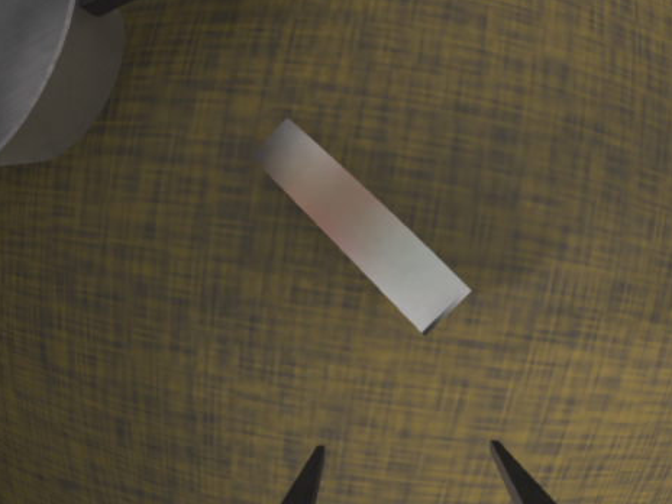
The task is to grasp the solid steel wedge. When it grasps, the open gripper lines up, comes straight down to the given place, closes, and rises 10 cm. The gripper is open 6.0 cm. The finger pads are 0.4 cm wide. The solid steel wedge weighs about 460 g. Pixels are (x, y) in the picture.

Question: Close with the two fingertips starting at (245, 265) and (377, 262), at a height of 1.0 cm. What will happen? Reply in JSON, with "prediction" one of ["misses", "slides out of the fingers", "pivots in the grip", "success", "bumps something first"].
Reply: {"prediction": "bumps something first"}
